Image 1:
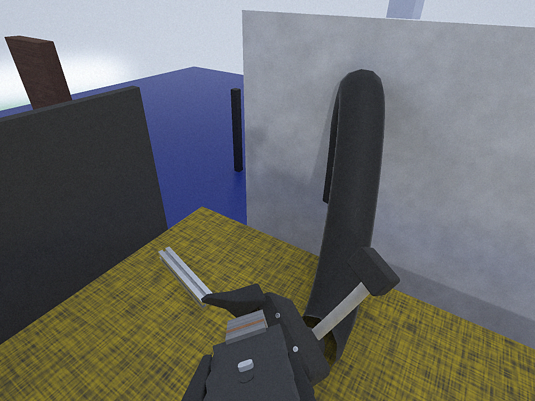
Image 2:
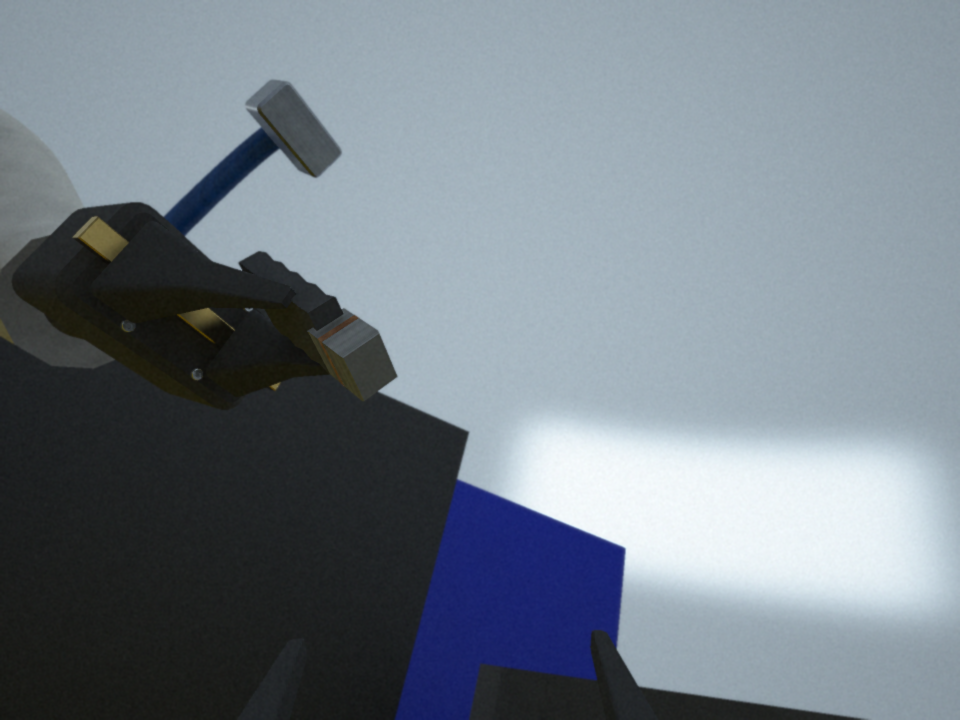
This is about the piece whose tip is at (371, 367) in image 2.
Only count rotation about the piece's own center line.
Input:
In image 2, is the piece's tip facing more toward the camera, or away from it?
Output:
toward
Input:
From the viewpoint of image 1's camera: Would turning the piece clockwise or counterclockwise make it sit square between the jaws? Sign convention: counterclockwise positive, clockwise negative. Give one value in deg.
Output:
-16
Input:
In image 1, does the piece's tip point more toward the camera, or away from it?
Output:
away
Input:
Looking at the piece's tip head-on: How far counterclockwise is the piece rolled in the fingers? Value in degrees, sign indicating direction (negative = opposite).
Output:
-16
